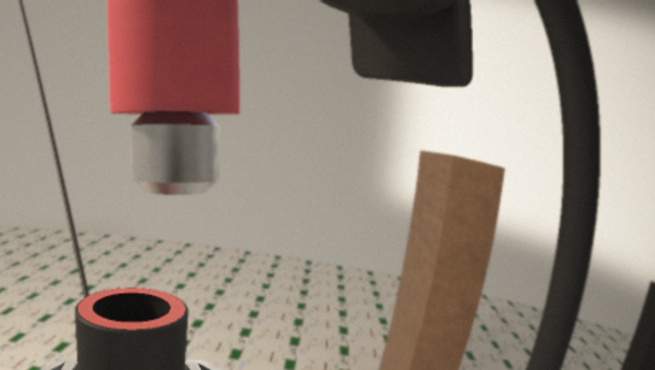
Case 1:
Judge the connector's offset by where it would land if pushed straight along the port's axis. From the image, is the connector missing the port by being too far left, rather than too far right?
No
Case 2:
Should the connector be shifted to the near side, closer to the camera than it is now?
No
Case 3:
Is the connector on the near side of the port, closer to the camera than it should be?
Yes
